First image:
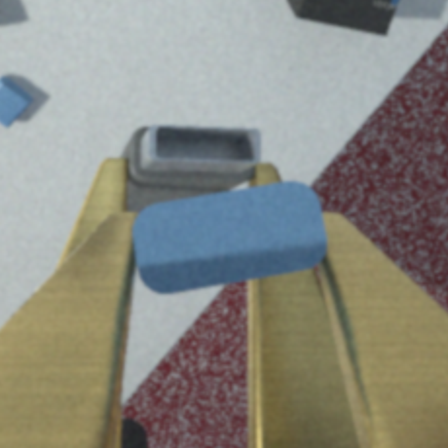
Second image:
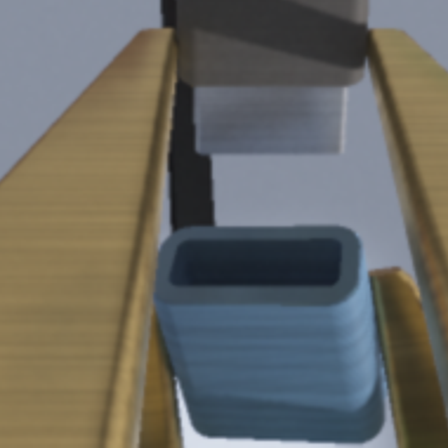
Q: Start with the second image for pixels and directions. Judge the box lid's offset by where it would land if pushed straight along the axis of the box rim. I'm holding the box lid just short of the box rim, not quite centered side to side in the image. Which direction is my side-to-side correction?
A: Rightward.
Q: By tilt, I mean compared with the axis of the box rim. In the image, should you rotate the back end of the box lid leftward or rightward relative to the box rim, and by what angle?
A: Leftward, 10°
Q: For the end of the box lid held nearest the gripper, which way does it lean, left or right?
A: right
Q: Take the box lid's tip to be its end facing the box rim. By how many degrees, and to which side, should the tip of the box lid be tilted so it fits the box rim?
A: 10° to the right
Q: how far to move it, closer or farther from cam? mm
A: farther, 17 mm
